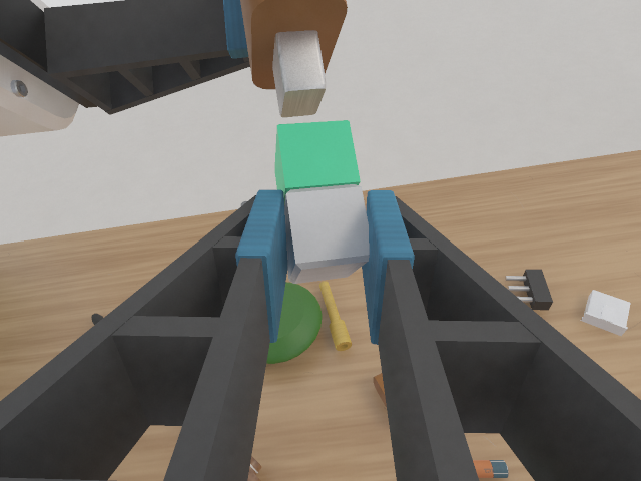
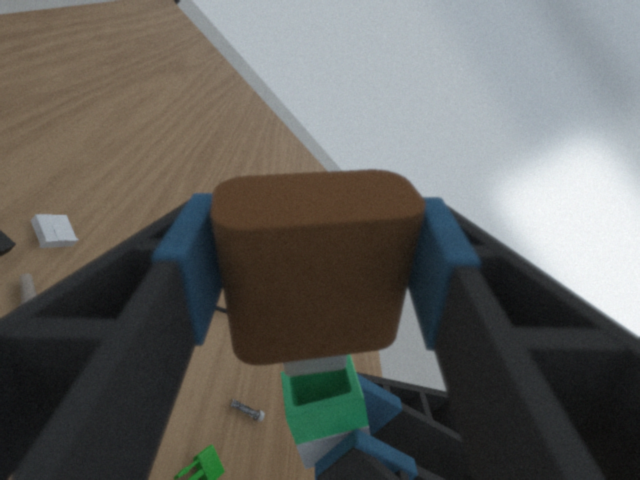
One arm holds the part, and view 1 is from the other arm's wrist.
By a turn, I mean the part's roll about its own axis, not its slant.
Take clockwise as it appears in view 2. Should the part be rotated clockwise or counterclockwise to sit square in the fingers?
Clockwise

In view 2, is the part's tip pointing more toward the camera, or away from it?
Away

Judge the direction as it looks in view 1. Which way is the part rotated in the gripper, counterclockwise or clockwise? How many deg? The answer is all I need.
Clockwise, 11°

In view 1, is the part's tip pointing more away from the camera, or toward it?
Toward
